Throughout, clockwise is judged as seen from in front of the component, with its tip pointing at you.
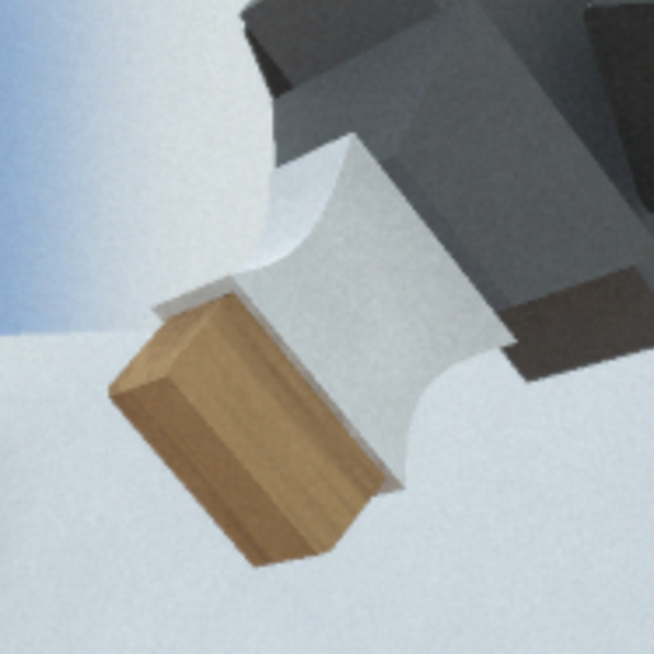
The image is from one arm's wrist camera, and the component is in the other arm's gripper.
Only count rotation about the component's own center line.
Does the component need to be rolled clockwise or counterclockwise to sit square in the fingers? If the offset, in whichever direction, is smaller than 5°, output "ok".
clockwise
